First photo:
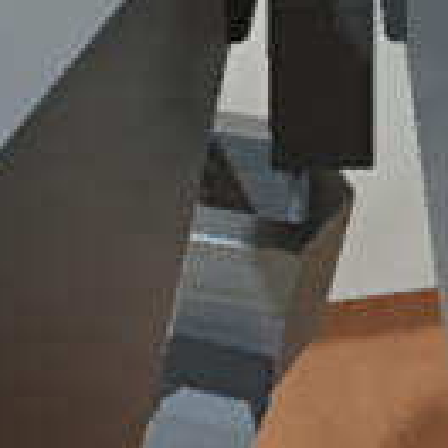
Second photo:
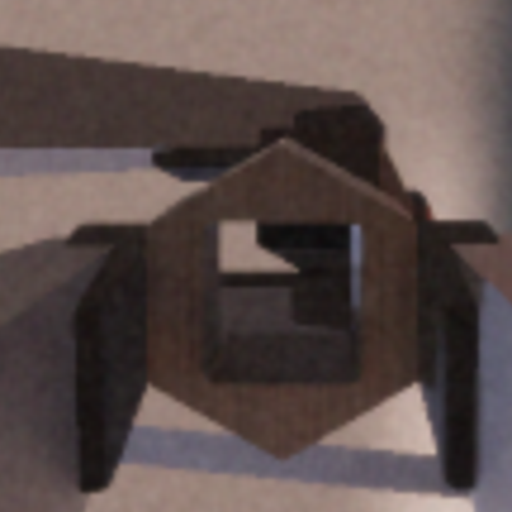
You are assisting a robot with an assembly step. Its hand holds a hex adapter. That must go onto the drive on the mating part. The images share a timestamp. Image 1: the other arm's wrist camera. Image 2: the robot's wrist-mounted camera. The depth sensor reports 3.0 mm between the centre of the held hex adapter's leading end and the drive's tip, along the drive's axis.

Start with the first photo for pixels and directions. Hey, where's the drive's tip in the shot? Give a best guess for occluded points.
(323,140)

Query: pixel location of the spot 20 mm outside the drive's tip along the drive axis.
(324,278)

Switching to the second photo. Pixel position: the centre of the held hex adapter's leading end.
(286,265)

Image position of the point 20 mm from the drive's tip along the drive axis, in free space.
(287,155)

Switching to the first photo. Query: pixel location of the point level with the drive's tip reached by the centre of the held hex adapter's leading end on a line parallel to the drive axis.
(256,153)

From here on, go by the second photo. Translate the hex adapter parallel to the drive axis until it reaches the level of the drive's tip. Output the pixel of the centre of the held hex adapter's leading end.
(291,268)

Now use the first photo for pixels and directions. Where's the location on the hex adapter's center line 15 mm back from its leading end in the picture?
(236,265)

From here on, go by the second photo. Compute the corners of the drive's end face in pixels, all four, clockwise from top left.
(257,127), (378,124), (379,249), (256,250)

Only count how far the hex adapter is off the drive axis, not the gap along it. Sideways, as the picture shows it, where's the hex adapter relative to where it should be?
Too far left

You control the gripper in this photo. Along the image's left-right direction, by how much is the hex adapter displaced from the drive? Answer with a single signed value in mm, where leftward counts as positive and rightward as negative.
+3 mm

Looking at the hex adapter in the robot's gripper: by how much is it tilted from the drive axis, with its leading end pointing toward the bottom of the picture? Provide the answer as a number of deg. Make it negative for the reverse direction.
-12

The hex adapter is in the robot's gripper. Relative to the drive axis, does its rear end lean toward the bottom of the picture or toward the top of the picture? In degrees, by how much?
12° down

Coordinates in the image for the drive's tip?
(317,187)

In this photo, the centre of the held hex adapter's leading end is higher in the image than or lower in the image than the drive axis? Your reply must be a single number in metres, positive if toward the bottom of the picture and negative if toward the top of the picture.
0.008

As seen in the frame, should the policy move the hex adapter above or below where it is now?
Above

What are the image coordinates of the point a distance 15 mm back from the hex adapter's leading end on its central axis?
(283,288)

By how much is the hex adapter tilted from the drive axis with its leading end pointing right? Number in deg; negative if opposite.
-8

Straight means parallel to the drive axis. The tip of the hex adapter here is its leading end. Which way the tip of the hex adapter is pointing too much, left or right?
It points too much to the left.

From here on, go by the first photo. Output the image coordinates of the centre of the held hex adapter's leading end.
(256,174)

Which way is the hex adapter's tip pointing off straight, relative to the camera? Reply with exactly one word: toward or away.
toward

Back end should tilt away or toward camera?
toward

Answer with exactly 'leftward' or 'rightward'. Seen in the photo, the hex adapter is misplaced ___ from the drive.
leftward

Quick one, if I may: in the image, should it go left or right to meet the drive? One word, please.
right
